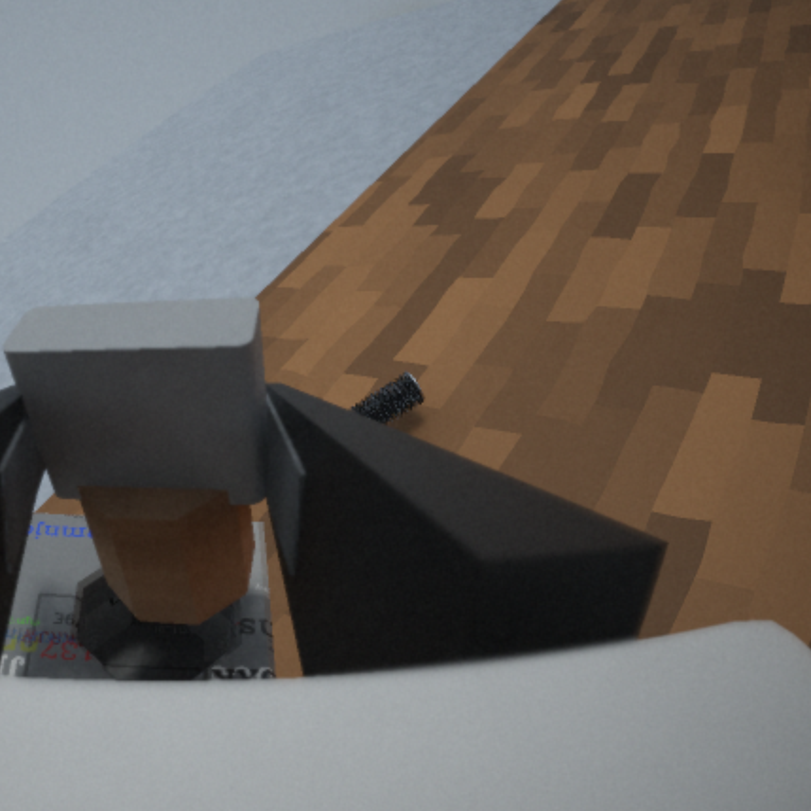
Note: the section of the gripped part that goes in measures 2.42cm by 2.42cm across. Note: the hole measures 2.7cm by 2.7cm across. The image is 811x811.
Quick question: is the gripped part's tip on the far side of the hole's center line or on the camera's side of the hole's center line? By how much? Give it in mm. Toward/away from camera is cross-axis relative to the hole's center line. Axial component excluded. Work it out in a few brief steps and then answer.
Tip at x=182, y=569, hole at x=157, y=613
Gap along the axis ≈ 5.6 mm
Pushed straight in, it lands at x=181, y=589
Its miss has a component of 24.1 px away from the camera
Scale that way ≈ 4.47 px/mm
Offset = 24.1 / 4.47 = 5.4 mm
Answer: Far side, 5.4 mm
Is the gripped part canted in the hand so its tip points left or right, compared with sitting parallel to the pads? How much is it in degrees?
Right, 10 degrees
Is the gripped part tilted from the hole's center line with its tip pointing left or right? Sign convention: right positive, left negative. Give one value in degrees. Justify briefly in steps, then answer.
Tip at x=182, y=569
30 mm back along its center line: x=153, y=436
If it were straight, that would be at x=189, y=436
The difference has a component of 35.9 px left
At about 6.87 px/mm, that's 35.9 / 6.87 = 5.2 mm
Its rear end leans asin(5.2 / 30) = 10° that way, so its tip points right
Answer: 10
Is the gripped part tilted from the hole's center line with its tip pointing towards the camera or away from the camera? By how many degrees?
Towards, 1 degree
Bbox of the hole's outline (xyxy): [76, 554, 235, 679]
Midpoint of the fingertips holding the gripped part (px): x=151, y=423
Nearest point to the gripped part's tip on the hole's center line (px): x=157, y=593
